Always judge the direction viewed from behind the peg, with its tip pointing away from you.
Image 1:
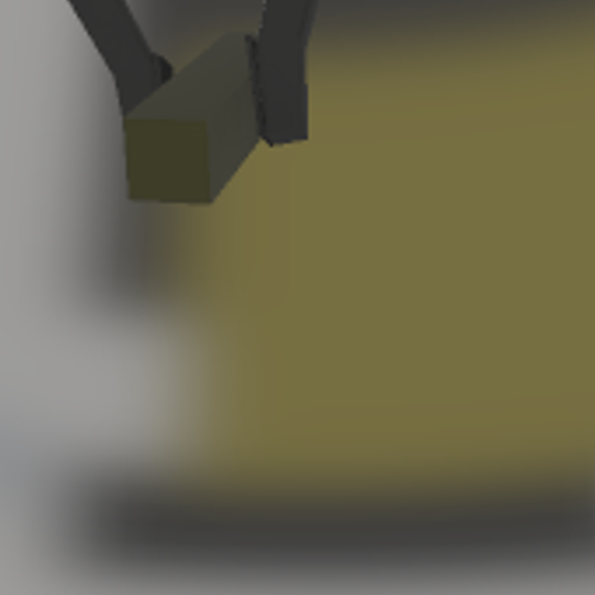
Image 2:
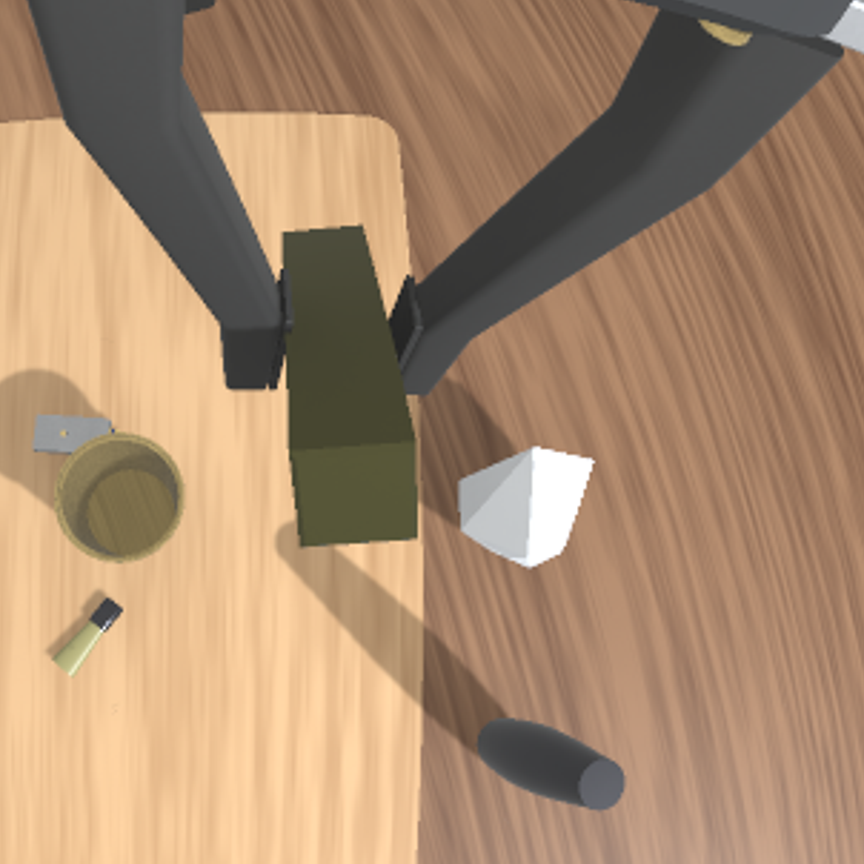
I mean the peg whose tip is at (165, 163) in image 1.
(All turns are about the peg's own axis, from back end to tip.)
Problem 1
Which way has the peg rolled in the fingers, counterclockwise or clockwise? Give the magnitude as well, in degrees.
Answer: 11° counterclockwise
